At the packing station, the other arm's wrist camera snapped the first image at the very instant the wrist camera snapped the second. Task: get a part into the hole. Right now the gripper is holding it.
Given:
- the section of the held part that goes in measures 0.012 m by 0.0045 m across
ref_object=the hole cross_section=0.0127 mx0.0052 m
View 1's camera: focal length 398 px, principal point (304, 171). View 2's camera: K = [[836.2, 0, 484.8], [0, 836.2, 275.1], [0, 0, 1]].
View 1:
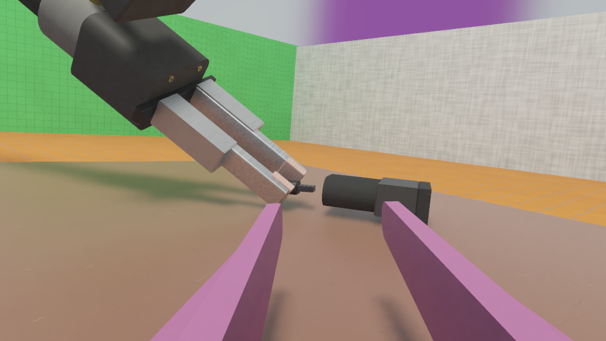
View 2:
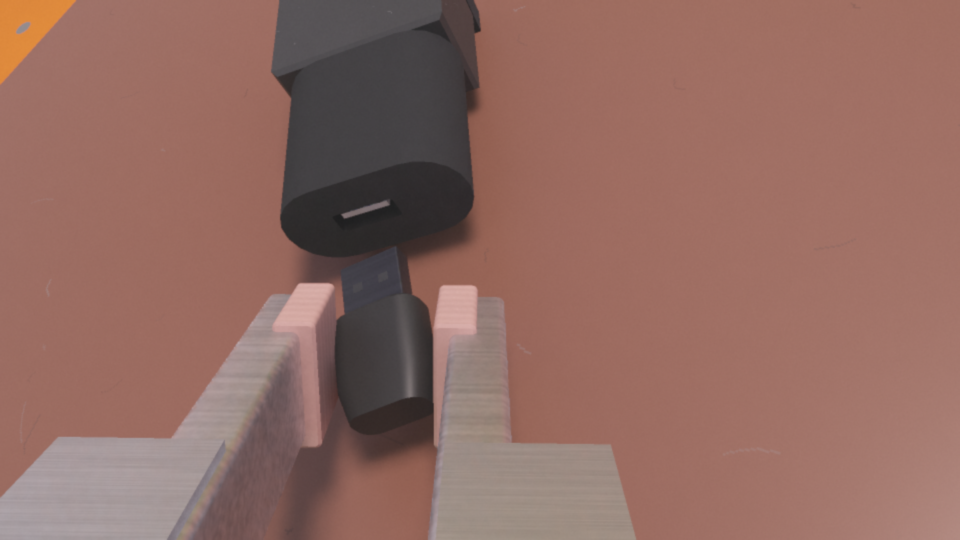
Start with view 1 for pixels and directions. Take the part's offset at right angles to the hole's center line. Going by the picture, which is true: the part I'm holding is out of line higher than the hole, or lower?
lower
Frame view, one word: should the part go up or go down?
up
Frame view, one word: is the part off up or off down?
down
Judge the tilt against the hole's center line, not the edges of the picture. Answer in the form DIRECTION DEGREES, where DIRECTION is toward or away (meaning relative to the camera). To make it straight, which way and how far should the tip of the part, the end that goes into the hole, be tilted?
toward 5
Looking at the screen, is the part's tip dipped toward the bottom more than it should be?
No
